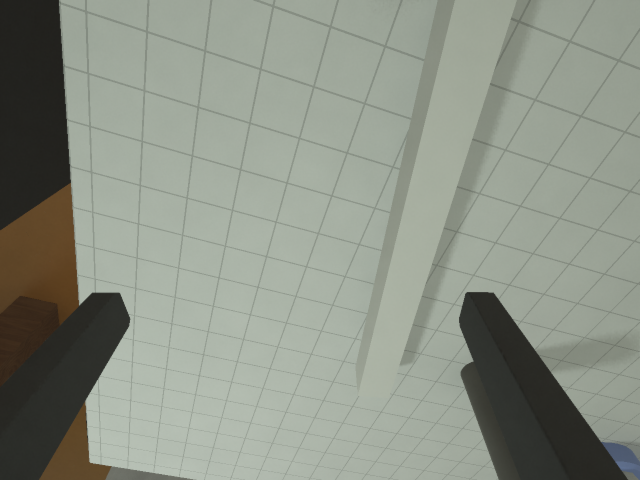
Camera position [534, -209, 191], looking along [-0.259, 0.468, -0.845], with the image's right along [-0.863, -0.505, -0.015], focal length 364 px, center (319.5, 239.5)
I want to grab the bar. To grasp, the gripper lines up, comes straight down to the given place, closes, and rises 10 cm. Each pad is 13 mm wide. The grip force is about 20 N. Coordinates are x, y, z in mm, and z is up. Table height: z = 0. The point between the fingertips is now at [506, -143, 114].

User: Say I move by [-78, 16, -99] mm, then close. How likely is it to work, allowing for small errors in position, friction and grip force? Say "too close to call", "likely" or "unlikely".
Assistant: likely
